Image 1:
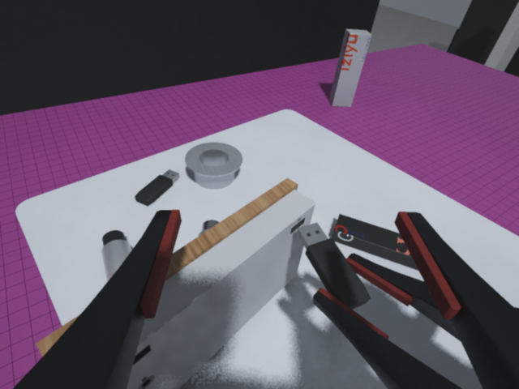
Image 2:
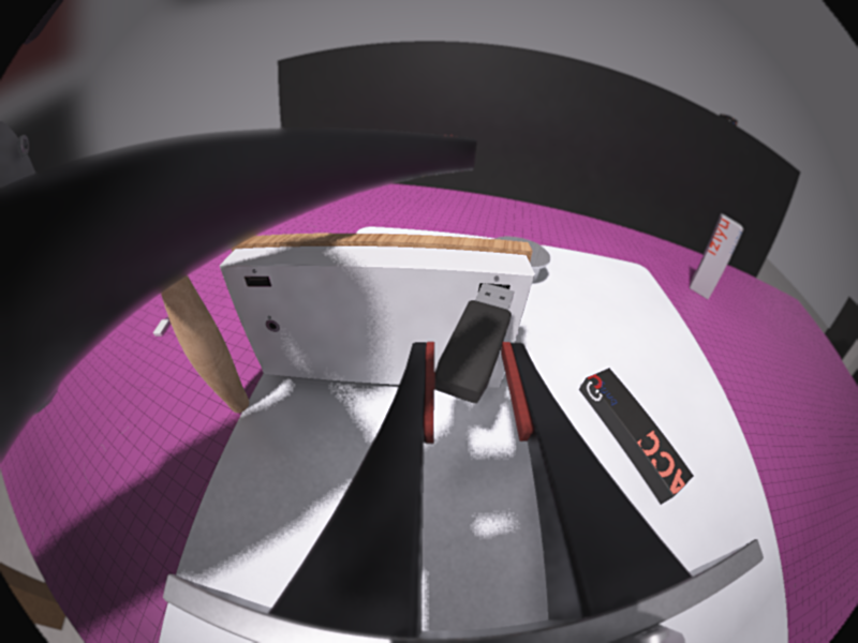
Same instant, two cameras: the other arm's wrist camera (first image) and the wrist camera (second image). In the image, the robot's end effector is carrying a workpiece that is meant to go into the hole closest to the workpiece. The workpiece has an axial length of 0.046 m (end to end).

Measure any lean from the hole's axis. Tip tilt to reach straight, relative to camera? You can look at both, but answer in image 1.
10° toward the camera.
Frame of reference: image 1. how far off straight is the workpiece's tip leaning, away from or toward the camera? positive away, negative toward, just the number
+10°
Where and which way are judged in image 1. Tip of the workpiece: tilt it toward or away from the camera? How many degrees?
Toward, 10°
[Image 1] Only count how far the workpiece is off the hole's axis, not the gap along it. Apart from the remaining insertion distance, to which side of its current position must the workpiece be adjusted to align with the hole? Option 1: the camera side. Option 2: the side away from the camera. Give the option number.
2
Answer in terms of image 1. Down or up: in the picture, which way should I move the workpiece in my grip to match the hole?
down
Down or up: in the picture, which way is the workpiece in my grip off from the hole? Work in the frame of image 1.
up
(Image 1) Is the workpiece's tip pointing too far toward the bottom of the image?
No
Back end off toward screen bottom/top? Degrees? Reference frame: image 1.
Toward screen bottom, 21°
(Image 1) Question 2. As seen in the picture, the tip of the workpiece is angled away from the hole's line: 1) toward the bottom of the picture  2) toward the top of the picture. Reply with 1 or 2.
2
